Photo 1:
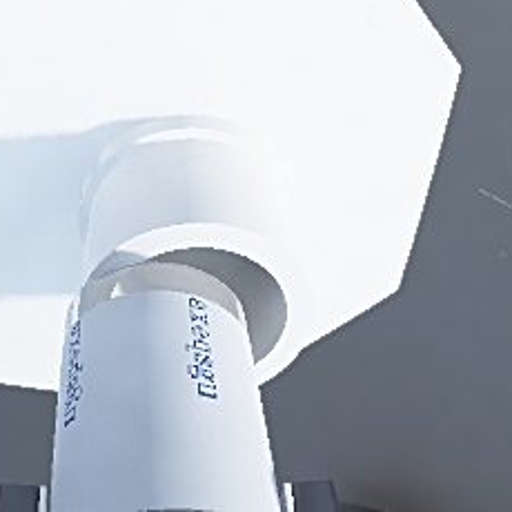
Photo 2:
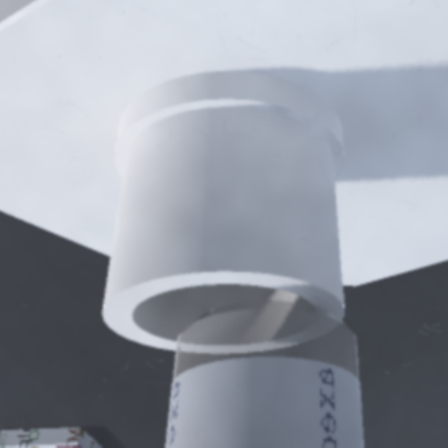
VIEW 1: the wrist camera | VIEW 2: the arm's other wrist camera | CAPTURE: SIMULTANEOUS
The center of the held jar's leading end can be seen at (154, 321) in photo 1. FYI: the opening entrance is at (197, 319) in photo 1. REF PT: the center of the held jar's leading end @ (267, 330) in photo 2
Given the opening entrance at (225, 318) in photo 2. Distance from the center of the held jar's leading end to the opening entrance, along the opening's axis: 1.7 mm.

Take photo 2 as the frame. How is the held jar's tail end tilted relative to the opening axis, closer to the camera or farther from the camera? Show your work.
Leading end at (267, 330)
10 mm back along its center line: (266, 398)
If it were straight, that would be at (268, 399)
The difference has a component of 0.7 px closer to the camera
At about 1.67 px/mm, that's 0.7 / 1.67 = 0.4 mm
Its tail end leans asin(0.4 / 10) = 2° that way, so its leading end points farther from the camera
Final answer: closer
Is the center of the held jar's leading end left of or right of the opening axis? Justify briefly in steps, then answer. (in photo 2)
Leading end at (267, 330), opening at (225, 318)
Gap along the axis ≈ 1.7 mm
Pushed straight in, it lands at (267, 319)
Its miss has a component of 42.1 px right
Scale that way ≈ 6.37 px/mm
Offset = 42.1 / 6.37 = 6.6 mm
Final answer: right
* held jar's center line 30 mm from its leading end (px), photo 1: (162, 471)
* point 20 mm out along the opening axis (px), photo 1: (203, 407)
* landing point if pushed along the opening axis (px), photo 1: (154, 315)
